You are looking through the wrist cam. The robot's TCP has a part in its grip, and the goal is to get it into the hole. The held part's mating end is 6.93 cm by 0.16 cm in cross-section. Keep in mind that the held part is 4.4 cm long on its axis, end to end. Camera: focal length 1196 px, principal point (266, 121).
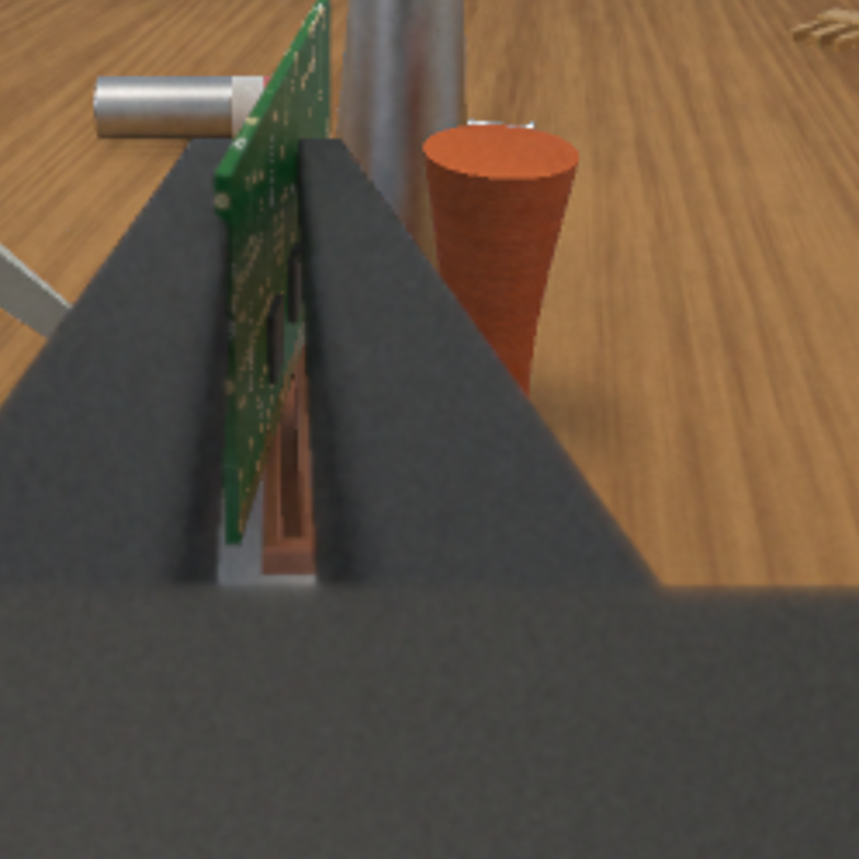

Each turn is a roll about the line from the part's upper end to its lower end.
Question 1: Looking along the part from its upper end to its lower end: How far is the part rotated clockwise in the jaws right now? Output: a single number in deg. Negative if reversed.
11
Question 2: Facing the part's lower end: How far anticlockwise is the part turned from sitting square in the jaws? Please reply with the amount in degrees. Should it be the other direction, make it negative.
11
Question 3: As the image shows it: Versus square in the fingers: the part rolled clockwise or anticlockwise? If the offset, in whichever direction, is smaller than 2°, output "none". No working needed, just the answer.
Clockwise
